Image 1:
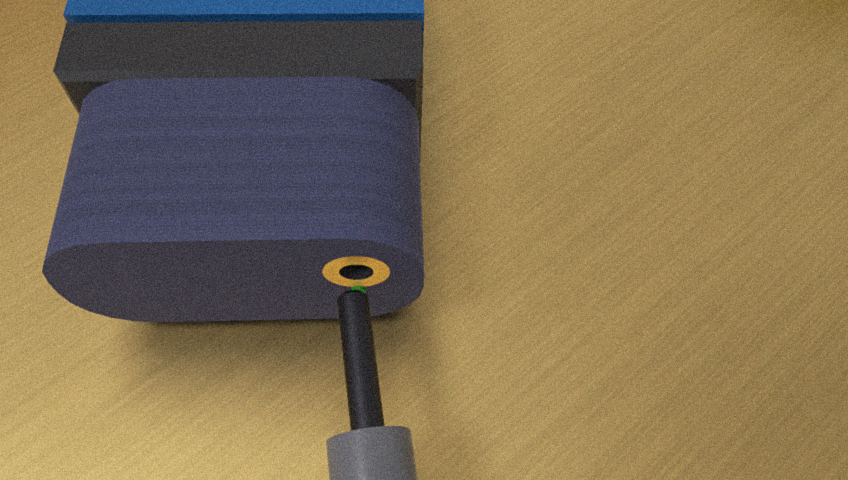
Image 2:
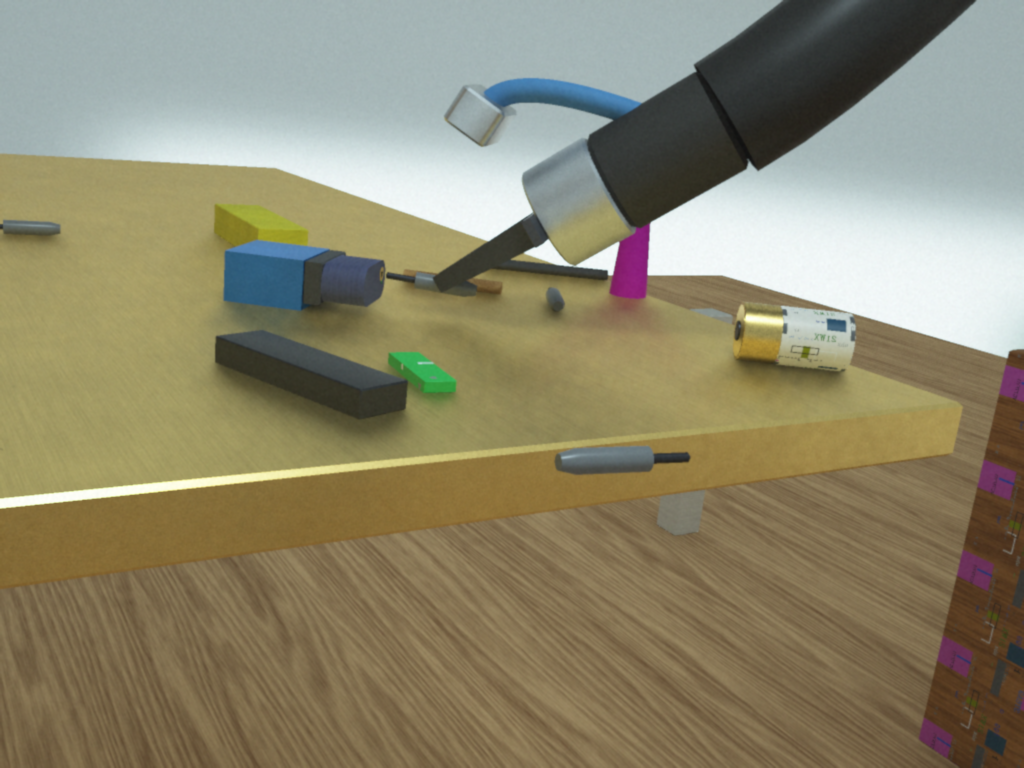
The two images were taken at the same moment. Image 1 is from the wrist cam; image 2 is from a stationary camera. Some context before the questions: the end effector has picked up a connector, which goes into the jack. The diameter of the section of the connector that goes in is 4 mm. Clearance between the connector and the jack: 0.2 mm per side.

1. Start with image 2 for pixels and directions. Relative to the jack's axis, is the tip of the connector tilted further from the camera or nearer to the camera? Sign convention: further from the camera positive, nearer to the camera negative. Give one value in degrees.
-7
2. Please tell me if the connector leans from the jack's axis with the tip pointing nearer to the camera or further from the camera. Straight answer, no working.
Nearer
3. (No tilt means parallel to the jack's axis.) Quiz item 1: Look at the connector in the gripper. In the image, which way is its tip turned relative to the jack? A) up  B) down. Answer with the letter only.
A
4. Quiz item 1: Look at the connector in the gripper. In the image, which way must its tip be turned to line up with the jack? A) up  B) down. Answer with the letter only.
B
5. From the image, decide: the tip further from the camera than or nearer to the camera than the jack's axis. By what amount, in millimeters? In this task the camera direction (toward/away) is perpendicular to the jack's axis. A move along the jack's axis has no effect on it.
Nearer, 0.4 mm
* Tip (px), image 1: (352, 294)
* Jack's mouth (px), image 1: (356, 271)
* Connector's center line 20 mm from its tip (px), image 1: (370, 453)
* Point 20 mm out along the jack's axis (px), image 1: (354, 426)
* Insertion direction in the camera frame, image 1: [-0.03, -0.87, 0.49]
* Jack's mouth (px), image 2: (381, 274)
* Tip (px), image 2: (386, 275)
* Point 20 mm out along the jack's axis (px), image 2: (414, 278)
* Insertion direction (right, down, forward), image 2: [-0.99, -0.13, 0.10]
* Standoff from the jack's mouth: 3.0 mm
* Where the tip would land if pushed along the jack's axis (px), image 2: (381, 274)
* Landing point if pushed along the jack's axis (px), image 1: (352, 272)
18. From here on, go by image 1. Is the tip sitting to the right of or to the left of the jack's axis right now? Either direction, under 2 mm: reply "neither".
neither
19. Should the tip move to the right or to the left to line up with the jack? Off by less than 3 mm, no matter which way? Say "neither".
neither
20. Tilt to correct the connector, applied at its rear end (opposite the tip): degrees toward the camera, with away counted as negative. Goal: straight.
4°
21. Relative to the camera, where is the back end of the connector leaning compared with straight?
Away from the camera
